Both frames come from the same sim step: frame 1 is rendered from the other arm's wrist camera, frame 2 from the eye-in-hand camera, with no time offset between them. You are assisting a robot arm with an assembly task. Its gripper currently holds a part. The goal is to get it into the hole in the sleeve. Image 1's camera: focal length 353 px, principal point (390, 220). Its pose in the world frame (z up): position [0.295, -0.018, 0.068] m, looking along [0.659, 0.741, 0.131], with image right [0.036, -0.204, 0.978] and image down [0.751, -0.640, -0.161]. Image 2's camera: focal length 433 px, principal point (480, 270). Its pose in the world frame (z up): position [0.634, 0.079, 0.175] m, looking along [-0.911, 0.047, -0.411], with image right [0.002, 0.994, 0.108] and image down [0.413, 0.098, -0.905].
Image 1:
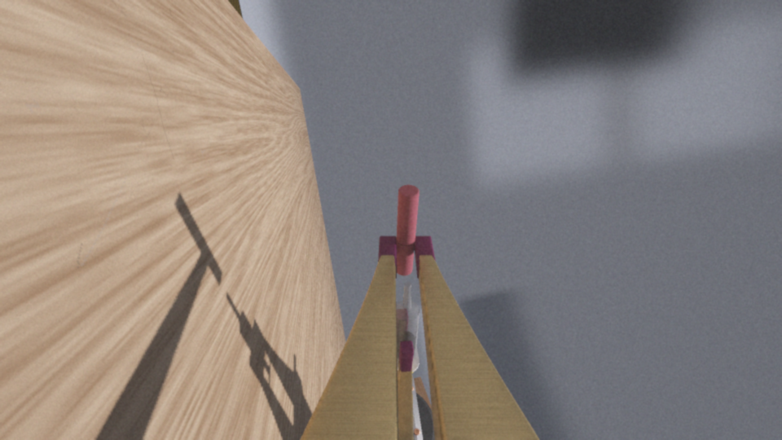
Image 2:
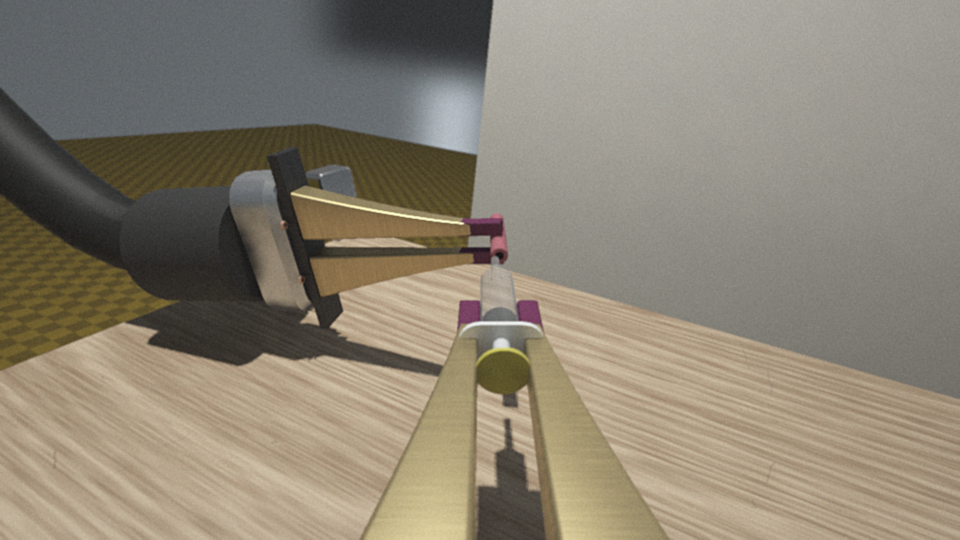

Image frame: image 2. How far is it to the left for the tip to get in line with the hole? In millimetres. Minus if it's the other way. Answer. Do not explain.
-2.4

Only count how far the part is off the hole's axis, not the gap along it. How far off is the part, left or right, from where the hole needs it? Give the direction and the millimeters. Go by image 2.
2.4 mm left

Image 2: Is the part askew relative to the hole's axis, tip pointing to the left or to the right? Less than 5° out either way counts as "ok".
ok

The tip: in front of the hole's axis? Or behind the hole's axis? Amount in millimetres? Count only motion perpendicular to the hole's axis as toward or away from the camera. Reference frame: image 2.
in front, 2.4 mm

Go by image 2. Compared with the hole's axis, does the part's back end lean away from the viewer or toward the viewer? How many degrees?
toward, 1°

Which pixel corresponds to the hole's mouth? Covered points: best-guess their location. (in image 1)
(403, 269)

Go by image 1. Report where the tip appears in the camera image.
(407, 284)

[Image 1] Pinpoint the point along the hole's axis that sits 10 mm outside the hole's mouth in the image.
(402, 282)

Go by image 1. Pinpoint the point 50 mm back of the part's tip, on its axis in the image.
(405, 335)

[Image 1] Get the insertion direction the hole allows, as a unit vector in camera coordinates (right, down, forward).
[0.02, -0.76, -0.65]

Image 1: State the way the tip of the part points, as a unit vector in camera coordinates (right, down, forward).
[-0.01, -0.76, -0.66]

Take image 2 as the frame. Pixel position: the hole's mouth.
(499, 255)

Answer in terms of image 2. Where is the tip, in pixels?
(494, 259)

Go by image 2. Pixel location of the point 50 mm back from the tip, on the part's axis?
(499, 314)

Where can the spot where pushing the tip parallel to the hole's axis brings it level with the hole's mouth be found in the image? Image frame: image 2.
(494, 251)

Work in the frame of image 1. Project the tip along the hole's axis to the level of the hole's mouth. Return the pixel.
(408, 273)

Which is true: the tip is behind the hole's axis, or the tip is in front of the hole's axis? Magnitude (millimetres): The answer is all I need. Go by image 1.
in front, 2.1 mm

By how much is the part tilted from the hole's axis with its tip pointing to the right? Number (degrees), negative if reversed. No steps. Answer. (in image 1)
-1
